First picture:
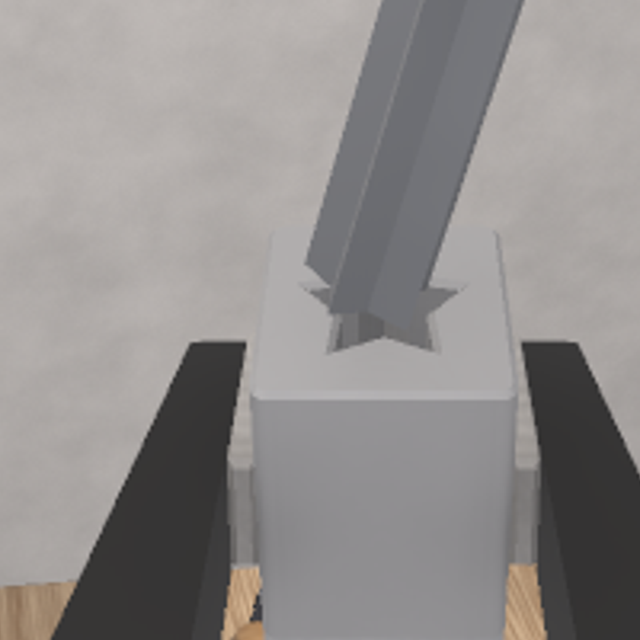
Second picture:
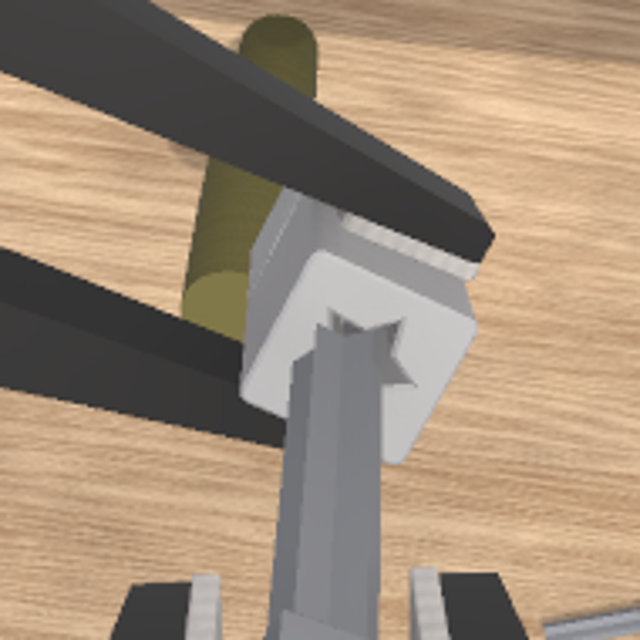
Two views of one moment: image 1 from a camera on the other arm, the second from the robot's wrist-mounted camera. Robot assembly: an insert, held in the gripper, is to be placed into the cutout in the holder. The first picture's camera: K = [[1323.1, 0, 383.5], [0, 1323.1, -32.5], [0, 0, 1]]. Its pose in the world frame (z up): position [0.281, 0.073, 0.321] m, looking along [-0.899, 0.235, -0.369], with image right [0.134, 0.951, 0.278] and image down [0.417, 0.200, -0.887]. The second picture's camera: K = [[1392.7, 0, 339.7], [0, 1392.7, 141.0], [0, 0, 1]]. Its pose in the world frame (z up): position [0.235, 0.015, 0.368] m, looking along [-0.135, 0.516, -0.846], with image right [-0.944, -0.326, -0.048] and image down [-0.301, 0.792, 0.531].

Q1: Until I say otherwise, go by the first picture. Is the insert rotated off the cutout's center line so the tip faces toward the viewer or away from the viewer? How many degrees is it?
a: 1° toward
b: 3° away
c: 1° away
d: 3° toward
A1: d
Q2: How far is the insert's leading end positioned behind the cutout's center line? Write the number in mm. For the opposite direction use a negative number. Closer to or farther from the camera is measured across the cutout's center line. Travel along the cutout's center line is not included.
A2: -2.7
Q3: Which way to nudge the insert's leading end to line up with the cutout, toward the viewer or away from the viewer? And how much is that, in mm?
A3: 2.7 mm away
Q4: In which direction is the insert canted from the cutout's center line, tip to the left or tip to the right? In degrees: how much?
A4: 15° left
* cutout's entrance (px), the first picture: x=383, y=301
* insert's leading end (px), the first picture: x=366, y=288
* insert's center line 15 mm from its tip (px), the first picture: x=429, y=90
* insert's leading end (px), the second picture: x=339, y=356
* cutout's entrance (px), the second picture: x=359, y=362
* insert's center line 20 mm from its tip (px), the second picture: x=330, y=520
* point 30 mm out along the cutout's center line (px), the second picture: x=377, y=539
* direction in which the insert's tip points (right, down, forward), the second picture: [0.03, -0.52, 0.85]
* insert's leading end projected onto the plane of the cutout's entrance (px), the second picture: x=338, y=341
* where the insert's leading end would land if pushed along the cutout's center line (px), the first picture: x=366, y=329
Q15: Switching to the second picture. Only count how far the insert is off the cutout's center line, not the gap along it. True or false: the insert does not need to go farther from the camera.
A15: False
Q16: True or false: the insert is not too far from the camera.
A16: True
